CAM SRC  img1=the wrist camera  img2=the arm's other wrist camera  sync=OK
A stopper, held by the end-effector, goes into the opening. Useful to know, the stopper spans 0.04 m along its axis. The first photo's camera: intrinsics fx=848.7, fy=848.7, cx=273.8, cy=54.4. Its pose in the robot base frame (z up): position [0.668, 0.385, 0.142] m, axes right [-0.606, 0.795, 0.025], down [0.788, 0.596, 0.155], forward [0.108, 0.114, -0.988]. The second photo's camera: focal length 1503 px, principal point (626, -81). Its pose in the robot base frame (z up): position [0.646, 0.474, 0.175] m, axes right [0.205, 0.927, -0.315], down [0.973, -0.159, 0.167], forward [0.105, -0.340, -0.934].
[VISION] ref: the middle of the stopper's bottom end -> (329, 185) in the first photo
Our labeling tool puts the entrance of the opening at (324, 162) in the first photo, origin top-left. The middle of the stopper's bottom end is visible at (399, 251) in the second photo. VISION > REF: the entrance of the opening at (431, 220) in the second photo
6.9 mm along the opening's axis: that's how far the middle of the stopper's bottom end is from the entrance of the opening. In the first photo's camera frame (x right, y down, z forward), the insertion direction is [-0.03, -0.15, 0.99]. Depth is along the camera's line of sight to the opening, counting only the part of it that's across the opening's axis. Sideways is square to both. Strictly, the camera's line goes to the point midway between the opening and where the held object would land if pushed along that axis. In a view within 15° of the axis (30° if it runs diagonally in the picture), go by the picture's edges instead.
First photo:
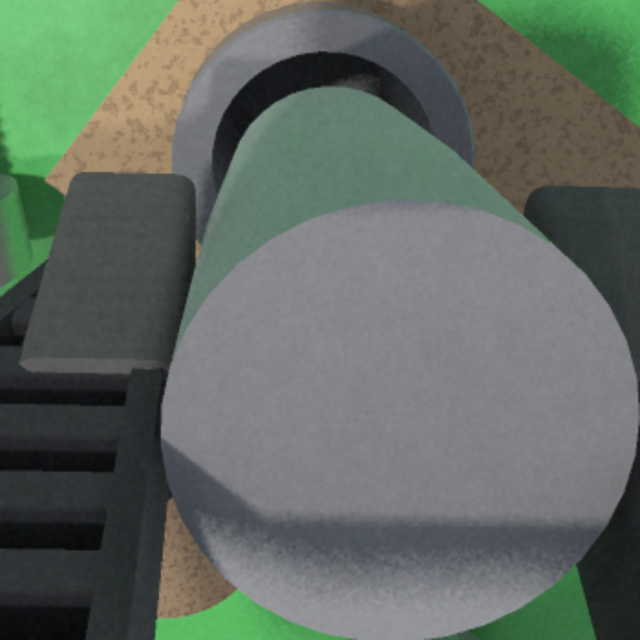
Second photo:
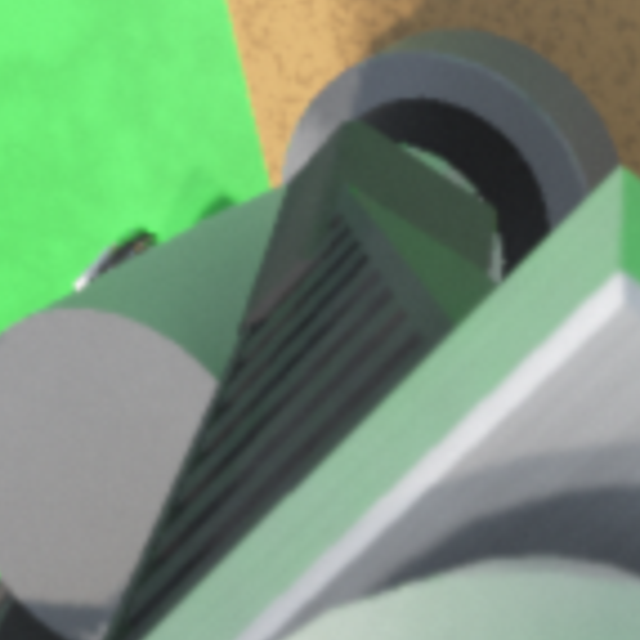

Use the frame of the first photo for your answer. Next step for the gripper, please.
It's lined up and straight, so push it straight in.
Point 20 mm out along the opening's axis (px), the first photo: (344, 231)
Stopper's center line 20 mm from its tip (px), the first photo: (354, 268)
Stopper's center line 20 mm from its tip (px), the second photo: (278, 350)
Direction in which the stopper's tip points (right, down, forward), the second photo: [0.32, -0.17, 0.93]
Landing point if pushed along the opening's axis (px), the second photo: (433, 223)
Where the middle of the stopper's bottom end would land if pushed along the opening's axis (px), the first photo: (324, 165)
